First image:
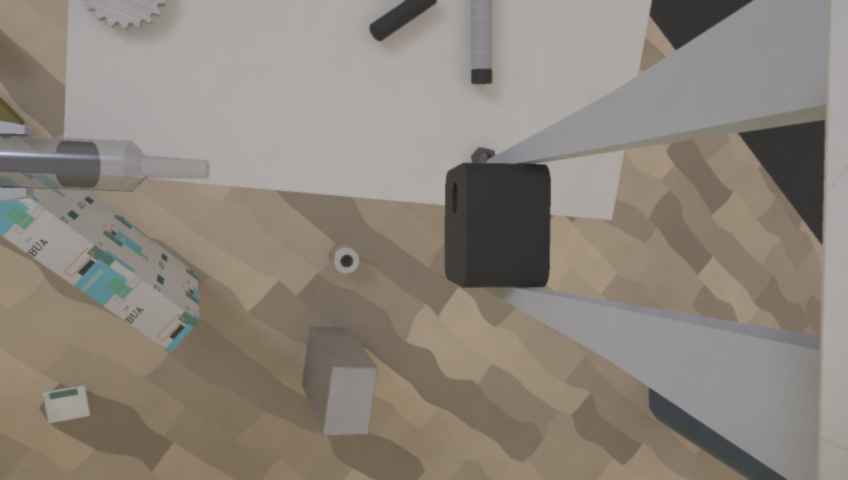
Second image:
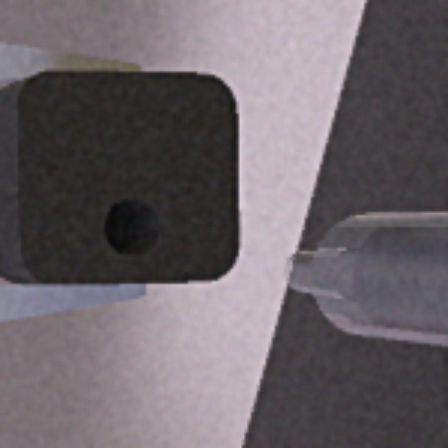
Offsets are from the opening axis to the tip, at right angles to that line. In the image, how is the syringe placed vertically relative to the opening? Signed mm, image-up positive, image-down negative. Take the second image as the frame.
-6.2 mm
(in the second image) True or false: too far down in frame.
True
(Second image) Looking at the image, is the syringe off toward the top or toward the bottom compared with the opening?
It's off toward the bottom of the image.
